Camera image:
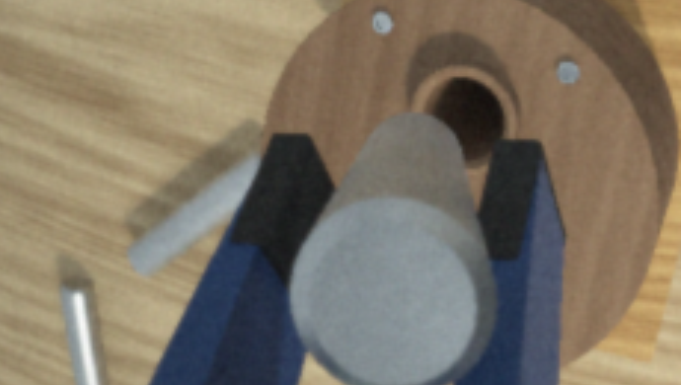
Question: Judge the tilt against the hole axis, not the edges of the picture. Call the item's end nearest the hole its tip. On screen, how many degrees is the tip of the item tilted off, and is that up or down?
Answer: 8°, down
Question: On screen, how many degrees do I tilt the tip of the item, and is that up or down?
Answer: 8°, up
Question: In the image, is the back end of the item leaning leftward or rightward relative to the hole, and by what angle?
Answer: Rightward, 20°
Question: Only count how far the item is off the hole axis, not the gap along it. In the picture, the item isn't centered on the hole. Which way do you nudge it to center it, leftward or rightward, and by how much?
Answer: Leftward, 1.8 mm
